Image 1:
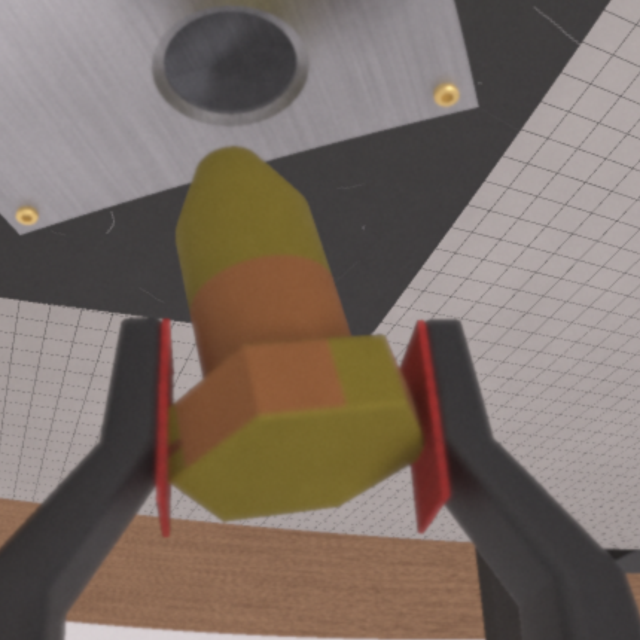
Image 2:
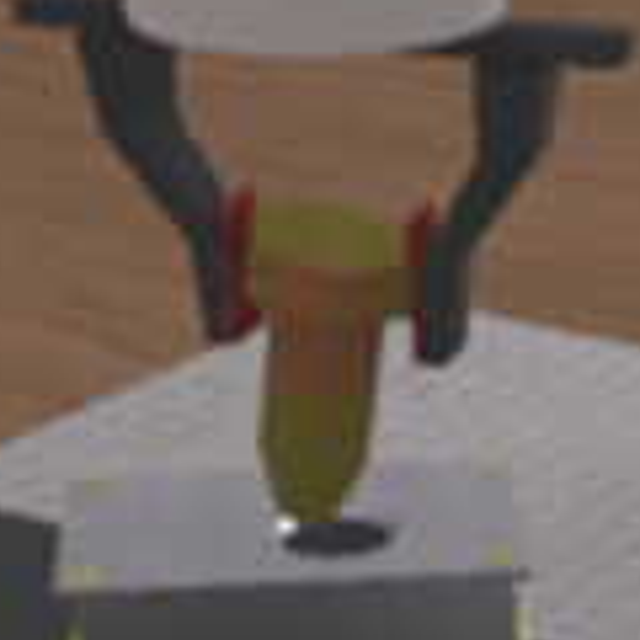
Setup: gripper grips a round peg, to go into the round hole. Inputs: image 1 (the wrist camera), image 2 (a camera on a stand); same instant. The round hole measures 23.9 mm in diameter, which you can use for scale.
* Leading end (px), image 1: (228, 170)
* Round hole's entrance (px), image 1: (230, 69)
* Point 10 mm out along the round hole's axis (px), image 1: (231, 105)
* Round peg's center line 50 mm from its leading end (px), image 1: (290, 409)
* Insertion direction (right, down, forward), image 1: [0.00, -0.86, 0.52]
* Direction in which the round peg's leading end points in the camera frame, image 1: [-0.17, -0.84, 0.52]
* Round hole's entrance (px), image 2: (336, 533)
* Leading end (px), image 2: (306, 513)
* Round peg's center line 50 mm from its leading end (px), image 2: (331, 285)
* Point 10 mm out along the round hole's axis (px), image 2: (333, 489)
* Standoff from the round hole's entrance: 10.6 mm
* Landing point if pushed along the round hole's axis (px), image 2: (309, 560)
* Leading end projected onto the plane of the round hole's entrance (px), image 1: (227, 131)
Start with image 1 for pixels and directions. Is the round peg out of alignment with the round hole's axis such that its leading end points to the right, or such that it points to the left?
Left
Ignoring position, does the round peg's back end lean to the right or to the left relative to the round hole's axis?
Right
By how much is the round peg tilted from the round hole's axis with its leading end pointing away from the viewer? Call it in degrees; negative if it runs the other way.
0
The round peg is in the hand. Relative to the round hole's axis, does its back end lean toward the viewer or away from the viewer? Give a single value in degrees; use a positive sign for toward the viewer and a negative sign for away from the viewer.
0
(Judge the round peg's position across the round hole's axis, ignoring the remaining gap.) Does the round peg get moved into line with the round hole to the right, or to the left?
right
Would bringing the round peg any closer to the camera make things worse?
No
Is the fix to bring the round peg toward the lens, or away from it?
Toward the lens, 15.2 mm.
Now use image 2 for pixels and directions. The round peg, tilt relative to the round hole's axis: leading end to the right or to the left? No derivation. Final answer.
Left
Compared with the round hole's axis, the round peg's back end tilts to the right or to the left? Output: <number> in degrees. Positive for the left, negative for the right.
-10
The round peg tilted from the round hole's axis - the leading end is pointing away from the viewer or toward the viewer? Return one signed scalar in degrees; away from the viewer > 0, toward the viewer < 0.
3
